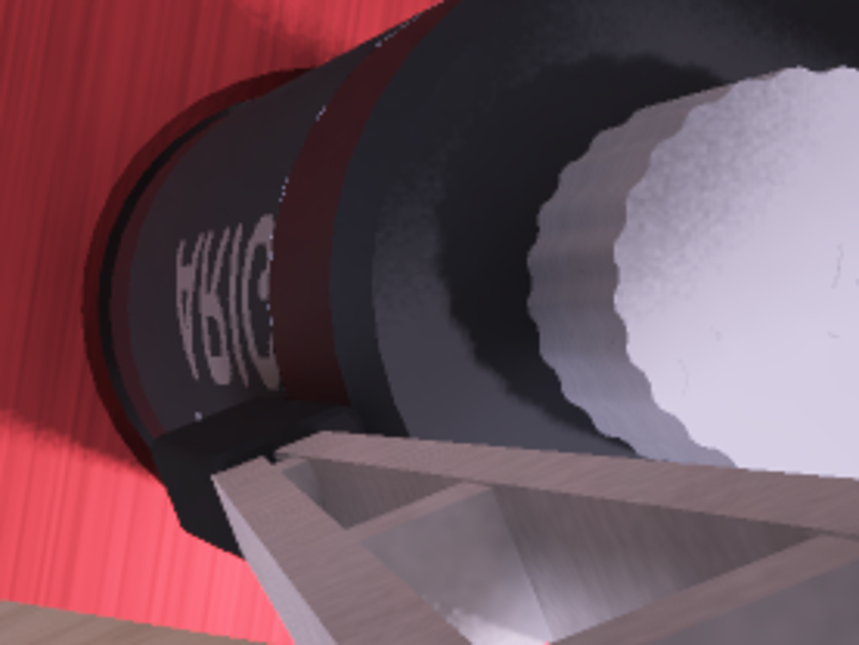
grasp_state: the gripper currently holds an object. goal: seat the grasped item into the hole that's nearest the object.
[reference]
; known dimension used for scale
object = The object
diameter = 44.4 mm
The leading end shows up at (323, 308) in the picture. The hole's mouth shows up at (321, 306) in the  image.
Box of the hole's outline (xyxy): [100, 86, 541, 526]
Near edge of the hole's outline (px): (101, 321)
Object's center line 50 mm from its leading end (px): (502, 296)
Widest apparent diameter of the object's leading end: 393 px
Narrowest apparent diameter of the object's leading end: 389 px
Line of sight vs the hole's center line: 15 degrees
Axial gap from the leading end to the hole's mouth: 3.6 mm
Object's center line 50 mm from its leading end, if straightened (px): (502, 296)
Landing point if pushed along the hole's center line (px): (313, 309)
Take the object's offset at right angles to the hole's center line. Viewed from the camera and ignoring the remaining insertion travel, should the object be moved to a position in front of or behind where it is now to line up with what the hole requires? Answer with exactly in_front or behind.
behind
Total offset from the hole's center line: 0.8 mm
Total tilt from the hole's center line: 0 degrees
